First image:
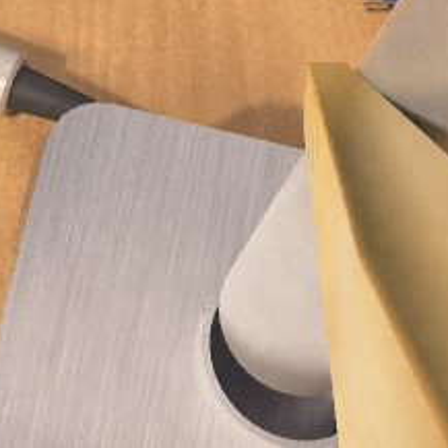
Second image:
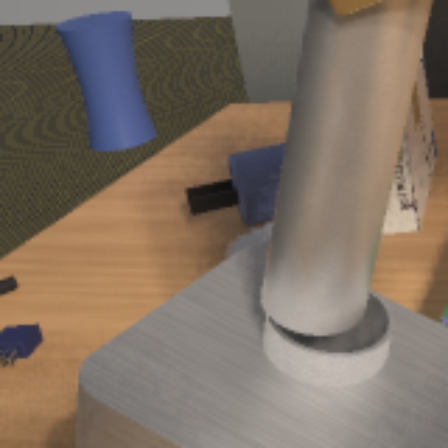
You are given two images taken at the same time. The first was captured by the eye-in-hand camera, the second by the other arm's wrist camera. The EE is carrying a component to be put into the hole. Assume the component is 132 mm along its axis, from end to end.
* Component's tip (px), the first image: (295, 316)
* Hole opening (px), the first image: (295, 350)
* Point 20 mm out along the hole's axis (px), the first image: (324, 316)
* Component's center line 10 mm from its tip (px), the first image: (310, 299)
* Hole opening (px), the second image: (331, 314)
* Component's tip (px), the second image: (313, 302)
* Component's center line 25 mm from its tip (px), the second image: (331, 210)
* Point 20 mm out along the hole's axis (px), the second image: (345, 243)
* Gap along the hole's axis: 1.7 mm
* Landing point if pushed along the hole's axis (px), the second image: (312, 307)
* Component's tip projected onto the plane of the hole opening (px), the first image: (293, 319)

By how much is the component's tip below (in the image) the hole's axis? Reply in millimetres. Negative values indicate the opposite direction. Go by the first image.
-4.7

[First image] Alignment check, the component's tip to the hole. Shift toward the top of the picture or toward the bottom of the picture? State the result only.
Down

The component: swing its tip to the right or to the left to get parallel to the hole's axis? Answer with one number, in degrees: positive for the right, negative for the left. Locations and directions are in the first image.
1
